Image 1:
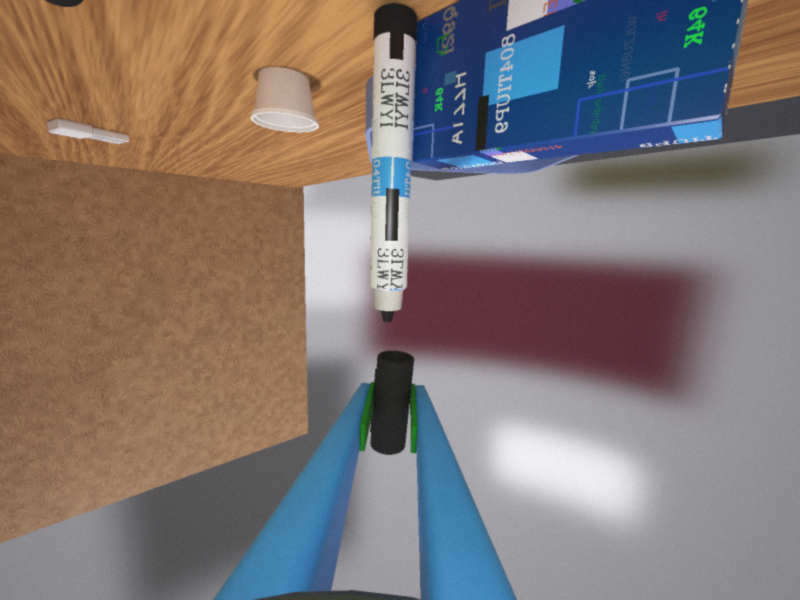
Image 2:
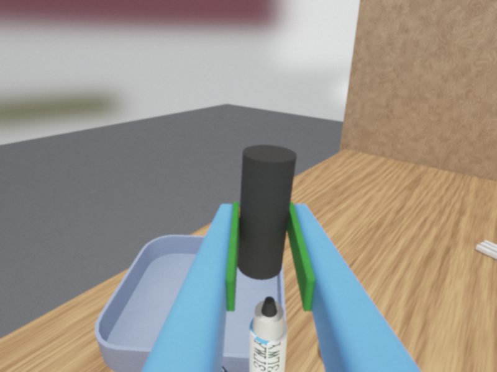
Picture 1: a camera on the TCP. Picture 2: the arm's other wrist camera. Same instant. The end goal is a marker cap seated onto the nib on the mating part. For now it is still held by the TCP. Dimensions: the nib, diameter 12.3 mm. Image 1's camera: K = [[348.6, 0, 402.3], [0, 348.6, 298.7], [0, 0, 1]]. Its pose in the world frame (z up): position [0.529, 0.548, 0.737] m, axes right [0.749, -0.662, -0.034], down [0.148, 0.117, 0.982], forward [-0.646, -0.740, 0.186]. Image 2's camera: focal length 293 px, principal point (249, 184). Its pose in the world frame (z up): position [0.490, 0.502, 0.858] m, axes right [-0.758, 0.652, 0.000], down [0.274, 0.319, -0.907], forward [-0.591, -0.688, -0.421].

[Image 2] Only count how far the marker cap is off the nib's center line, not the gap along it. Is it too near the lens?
No
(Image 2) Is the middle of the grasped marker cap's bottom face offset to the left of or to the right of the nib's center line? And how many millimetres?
left, 4 mm
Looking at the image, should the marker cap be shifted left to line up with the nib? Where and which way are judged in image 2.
No
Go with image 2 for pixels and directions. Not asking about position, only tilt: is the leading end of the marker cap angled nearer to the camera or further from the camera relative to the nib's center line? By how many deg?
0 degrees
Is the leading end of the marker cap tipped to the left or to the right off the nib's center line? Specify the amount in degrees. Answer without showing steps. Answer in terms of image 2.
left, 3 degrees
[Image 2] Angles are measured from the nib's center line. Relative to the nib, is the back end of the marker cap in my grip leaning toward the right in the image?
Yes
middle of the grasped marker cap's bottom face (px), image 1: (395, 356)
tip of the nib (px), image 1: (387, 321)
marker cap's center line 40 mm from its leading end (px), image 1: (388, 440)
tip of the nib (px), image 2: (269, 300)
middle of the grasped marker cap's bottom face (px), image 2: (259, 264)
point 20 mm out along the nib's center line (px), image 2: (271, 257)
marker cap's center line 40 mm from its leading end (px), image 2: (269, 157)
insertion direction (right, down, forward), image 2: [0.00, 0.91, 0.42]
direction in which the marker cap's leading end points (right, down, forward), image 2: [-0.06, 0.91, 0.42]
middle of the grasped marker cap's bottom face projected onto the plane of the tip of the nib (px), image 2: (258, 297)
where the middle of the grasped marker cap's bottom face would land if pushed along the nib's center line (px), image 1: (397, 320)
